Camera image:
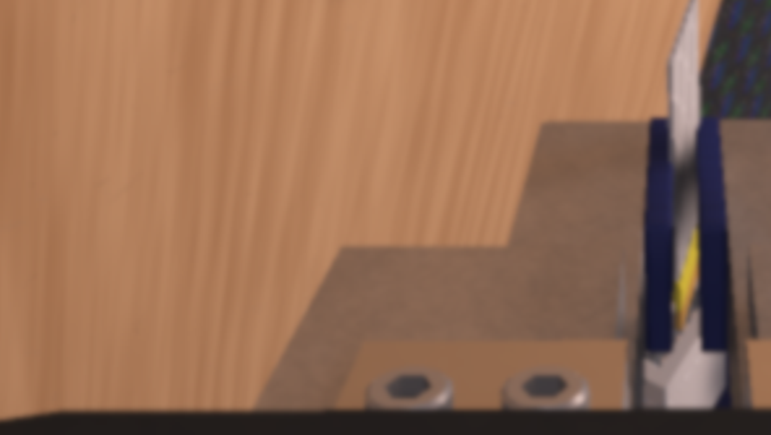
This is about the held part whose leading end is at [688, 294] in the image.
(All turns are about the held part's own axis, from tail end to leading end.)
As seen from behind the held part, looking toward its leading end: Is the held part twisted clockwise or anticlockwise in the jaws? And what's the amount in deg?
Clockwise, 15°

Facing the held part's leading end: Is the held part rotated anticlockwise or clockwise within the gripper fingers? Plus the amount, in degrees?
Anticlockwise, 15°
